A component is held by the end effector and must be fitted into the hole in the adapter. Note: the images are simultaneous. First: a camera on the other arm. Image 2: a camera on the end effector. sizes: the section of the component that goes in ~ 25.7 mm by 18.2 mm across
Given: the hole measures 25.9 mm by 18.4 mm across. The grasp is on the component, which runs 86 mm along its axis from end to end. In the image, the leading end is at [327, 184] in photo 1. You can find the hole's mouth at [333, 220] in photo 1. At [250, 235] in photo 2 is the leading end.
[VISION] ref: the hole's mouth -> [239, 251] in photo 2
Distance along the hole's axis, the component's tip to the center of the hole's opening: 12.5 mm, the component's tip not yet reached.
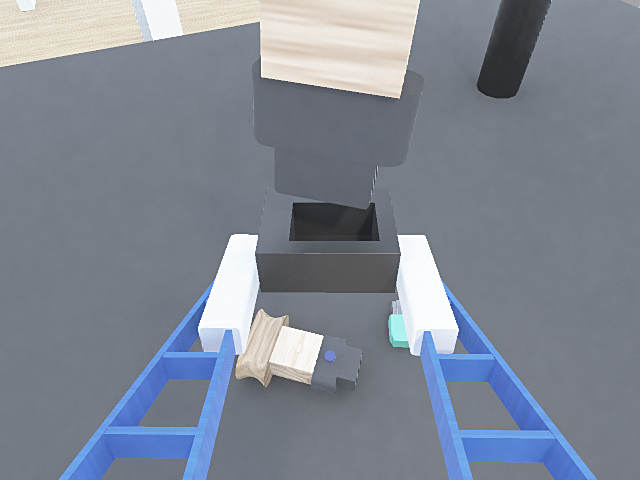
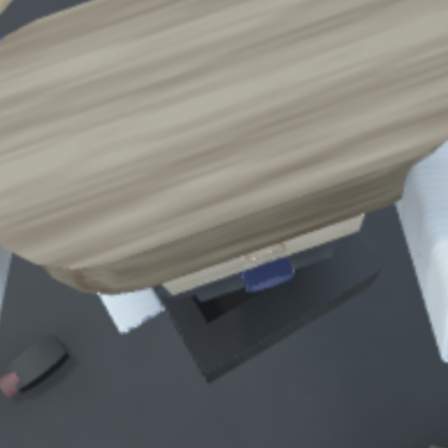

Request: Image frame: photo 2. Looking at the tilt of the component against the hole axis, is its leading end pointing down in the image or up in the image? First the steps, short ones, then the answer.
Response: Leading end at [250, 235]
50 mm back along its center line: [235, 170]
If it were straight, that would be at [254, 146]
The difference has a component of 22.6 px down in the image
At about 6.7 px/mm, that's 22.6 / 6.7 = 3.4 mm
Its back end leans asin(3.4 / 50) = 4° that way, so its leading end points up in the image
Answer: up
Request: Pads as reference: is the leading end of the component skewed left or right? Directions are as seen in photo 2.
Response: right
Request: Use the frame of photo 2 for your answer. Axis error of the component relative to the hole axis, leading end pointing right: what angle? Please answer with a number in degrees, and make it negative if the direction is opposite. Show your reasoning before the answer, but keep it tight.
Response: Leading end at [250, 235]
50 mm back along its center line: [235, 170]
If it were straight, that would be at [254, 146]
The difference has a component of 19.0 px left
At about 7.09 px/mm, that's 19.0 / 7.09 = 2.7 mm
Its back end leans asin(2.7 / 50) = 3° that way, so its leading end points right
Answer: 3
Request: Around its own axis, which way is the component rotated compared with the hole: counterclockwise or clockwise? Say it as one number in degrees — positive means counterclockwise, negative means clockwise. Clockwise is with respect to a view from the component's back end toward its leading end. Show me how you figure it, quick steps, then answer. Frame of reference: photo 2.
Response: Across its leading end, its midline runs from [189, 256] to [311, 213]
Matched to the hole, that would run from [195, 268] to [305, 201]
So it's rolled about 12° clockwise
Answer: -12
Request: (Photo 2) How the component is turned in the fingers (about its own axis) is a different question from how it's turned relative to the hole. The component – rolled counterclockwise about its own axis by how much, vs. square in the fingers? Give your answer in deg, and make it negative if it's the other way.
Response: 16
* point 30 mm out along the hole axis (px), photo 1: [335, 128]
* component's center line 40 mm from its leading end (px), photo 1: [342, 31]
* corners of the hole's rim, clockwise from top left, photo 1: [292, 202], [374, 202], [379, 241], [288, 241]
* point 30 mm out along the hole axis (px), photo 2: [239, 210]
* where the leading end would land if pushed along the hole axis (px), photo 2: [249, 250]
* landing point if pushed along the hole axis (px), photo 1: [327, 218]
